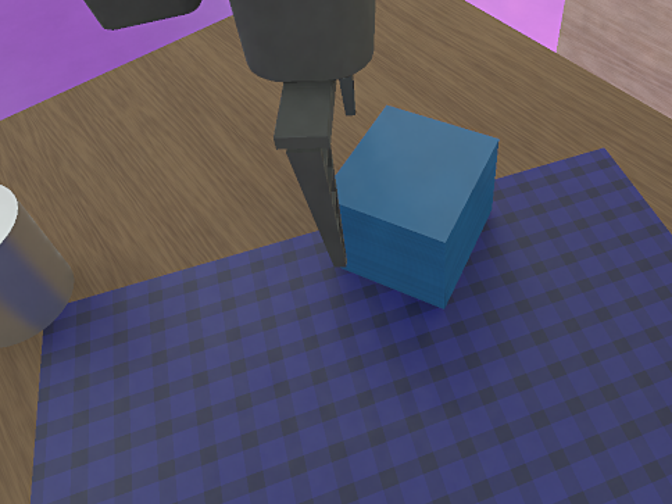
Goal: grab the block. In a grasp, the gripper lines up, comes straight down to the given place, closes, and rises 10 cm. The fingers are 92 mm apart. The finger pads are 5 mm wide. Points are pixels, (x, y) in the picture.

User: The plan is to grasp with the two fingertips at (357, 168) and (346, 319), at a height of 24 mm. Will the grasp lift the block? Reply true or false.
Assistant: false
